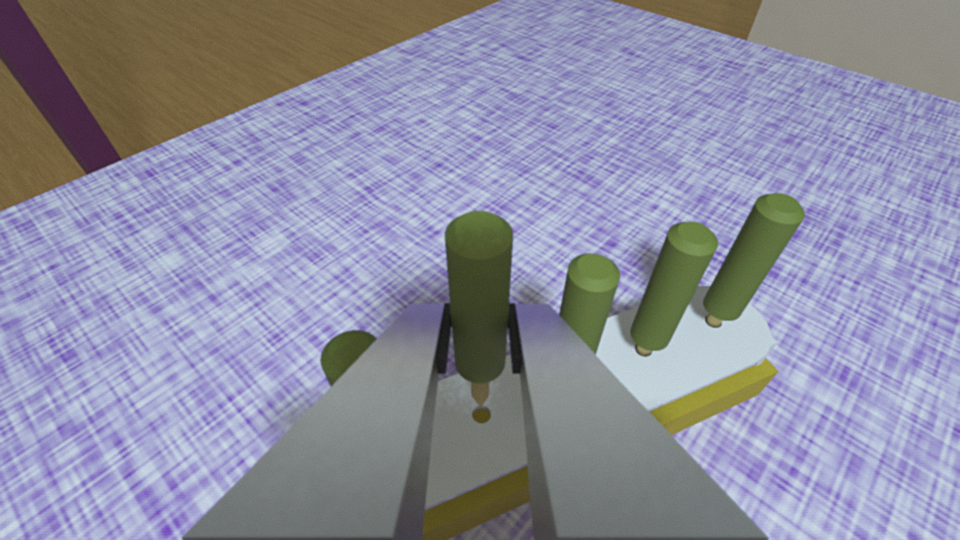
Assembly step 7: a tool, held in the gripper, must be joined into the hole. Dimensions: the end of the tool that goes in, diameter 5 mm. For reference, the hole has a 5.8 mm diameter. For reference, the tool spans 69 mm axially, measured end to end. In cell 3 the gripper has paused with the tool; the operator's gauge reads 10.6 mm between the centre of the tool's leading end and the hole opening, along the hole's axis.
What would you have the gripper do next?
Shift the tool 2.5 mm away from the camera. Then guide it straight in.
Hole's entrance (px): (481, 414)
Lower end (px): (480, 405)
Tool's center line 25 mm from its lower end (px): (480, 358)
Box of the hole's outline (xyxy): [472, 405, 491, 423]
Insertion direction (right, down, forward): [0.00, 0.67, 0.74]
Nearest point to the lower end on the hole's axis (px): (481, 397)
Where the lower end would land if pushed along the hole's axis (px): (480, 422)
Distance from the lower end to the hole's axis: 2.6 mm
